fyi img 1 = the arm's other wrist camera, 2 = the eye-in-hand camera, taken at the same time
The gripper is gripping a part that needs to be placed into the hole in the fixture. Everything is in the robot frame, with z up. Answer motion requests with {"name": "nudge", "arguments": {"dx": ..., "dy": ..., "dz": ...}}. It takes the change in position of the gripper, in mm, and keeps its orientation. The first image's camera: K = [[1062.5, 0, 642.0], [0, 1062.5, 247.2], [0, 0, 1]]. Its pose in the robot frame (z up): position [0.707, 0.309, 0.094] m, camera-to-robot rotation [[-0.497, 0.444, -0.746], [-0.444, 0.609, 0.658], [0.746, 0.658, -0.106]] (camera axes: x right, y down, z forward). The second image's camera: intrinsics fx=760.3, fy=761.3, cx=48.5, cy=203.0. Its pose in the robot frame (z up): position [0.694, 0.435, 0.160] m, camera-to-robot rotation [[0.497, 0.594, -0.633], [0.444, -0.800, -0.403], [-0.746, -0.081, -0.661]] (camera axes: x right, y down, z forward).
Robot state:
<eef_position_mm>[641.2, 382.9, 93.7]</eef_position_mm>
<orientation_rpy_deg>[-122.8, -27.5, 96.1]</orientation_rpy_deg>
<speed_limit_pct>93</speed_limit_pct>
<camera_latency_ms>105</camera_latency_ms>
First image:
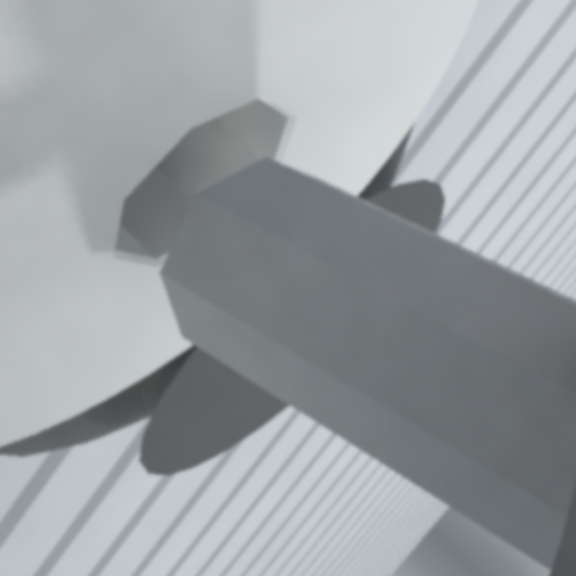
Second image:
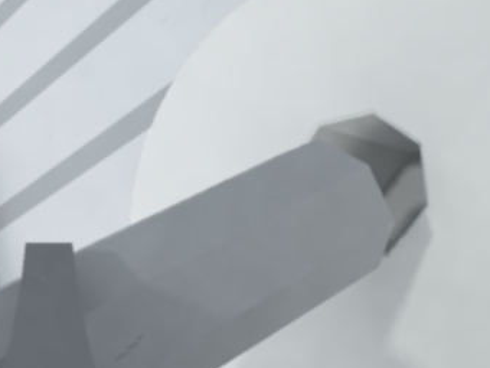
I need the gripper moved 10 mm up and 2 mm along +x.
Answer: {"name": "nudge", "arguments": {"dx": 2.0, "dy": 0.0, "dz": 10.0}}
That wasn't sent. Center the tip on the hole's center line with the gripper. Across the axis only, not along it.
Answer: {"name": "nudge", "arguments": {"dx": -4.5, "dy": 2.4, "dz": 0.0}}
